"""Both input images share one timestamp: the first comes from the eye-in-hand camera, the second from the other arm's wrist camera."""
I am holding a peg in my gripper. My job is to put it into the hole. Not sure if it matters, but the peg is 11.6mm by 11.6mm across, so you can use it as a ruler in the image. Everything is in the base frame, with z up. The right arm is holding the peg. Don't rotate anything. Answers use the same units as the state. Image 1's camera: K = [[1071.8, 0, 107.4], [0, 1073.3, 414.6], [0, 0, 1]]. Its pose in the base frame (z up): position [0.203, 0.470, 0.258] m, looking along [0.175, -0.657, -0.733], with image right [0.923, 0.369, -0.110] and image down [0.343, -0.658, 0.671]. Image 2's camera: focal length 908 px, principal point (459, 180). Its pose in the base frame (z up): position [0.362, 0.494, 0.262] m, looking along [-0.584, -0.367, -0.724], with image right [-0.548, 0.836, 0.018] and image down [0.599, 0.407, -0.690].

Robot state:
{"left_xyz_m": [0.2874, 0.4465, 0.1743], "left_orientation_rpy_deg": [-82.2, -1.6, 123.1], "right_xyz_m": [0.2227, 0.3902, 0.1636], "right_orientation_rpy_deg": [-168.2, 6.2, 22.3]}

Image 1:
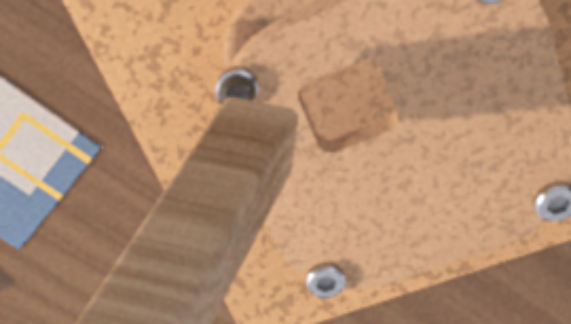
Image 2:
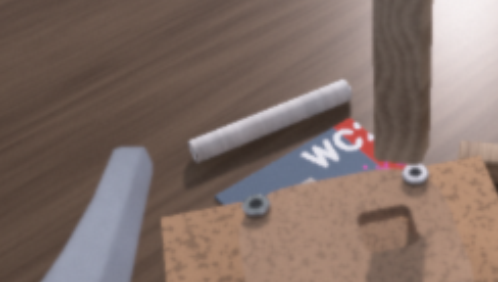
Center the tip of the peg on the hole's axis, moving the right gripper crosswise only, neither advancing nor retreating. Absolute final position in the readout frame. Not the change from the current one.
[0.2359, 0.3950, 0.1636]

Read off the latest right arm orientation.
[-168.2, 6.2, 22.3]

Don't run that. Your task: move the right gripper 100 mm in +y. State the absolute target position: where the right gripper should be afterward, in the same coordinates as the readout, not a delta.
[0.2227, 0.4902, 0.1636]
